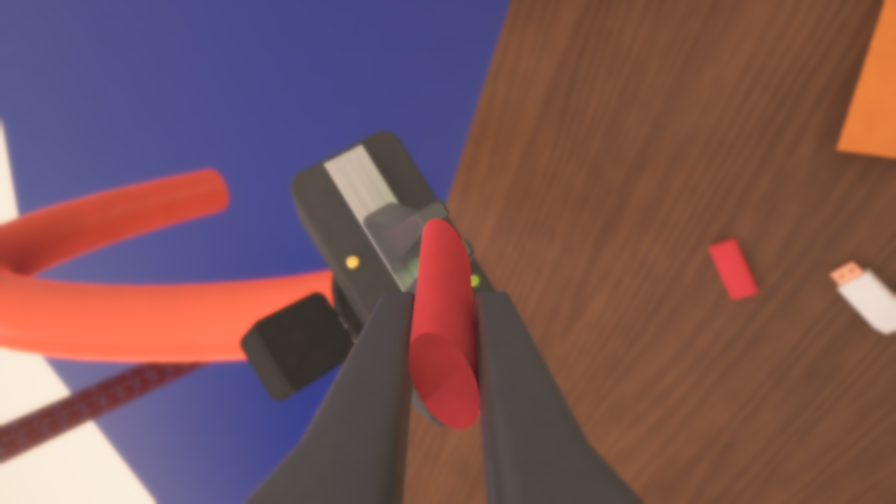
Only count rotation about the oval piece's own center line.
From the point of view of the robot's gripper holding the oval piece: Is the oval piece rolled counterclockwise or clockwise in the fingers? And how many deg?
19 deg counterclockwise
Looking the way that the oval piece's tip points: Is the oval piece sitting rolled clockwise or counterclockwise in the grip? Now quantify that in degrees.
19 deg counterclockwise
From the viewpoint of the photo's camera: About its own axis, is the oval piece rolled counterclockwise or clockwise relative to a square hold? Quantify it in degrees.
19 deg counterclockwise
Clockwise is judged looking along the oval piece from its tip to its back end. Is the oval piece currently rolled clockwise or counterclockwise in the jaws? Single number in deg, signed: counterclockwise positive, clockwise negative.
-19
